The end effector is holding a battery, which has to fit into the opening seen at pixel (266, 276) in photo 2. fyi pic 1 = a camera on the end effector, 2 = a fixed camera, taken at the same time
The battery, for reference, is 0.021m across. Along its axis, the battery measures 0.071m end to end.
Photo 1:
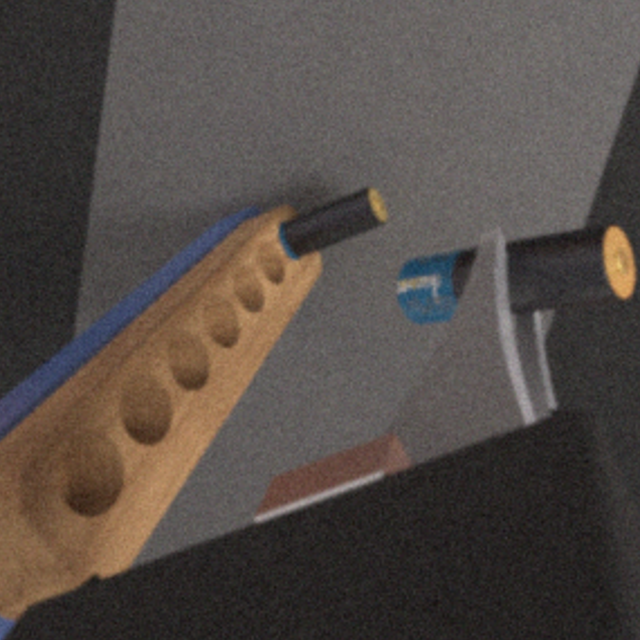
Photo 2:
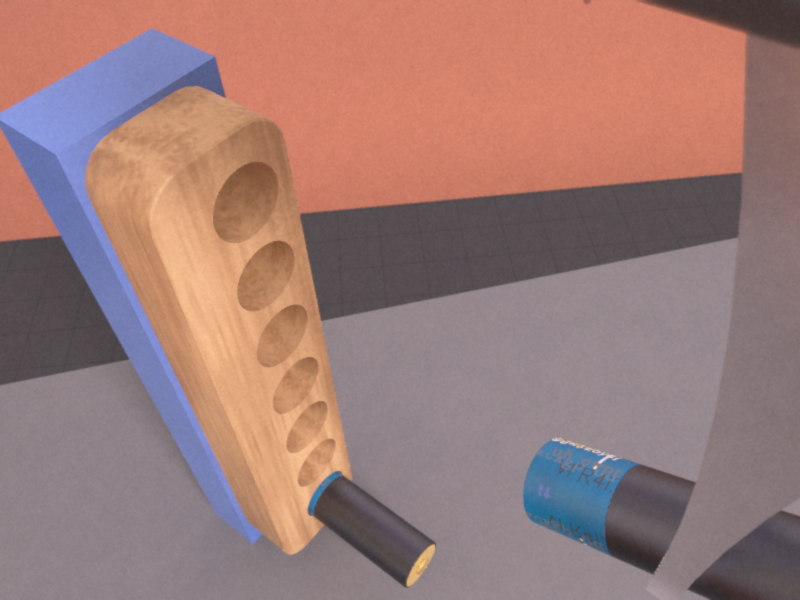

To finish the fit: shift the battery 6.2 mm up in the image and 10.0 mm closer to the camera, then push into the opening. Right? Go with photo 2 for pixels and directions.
No. Swing the battery's rear end 11 degrees down in the image and 23 degrees farther from the camera, pivoting on its leading end. Then make that move, and guide it straight in.
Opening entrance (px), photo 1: [147, 409]
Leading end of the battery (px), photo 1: [418, 290]
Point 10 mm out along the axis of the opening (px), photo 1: [174, 398]
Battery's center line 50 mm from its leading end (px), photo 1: [554, 271]
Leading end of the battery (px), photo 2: [548, 480]
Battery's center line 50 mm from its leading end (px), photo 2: [766, 563]
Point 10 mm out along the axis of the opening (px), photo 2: [292, 292]
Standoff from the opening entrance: 93.1 mm
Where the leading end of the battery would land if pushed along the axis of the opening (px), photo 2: [271, 305]
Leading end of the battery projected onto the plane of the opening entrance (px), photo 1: [167, 389]
